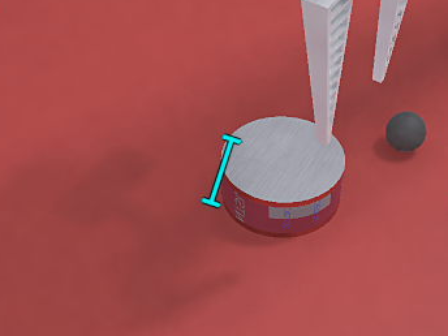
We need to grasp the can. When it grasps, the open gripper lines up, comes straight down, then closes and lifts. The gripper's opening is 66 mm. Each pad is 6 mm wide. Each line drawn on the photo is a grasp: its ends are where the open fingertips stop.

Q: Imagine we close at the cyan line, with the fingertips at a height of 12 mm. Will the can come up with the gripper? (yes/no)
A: no
